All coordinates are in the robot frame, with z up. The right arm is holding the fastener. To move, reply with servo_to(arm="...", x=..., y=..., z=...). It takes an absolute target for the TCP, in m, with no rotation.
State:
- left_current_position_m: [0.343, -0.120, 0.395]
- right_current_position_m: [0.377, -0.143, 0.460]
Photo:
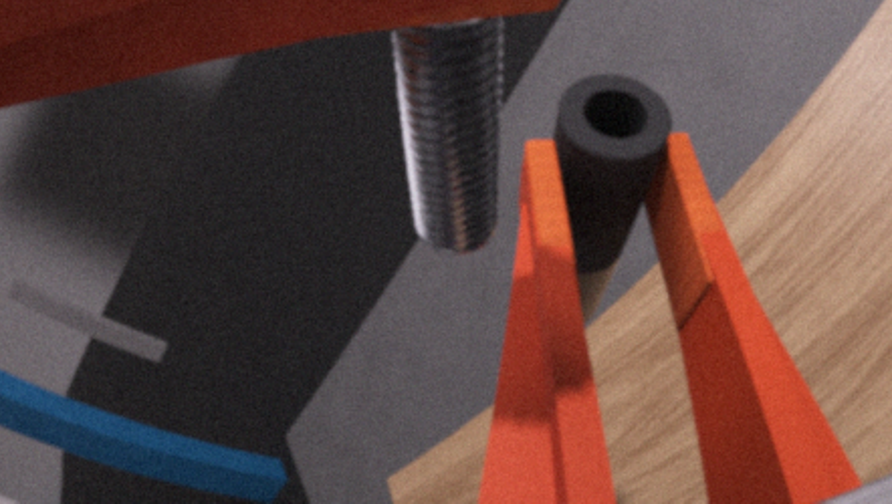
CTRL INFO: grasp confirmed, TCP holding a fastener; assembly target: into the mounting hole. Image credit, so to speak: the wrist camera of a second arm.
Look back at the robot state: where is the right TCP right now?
[0.377, -0.143, 0.460]
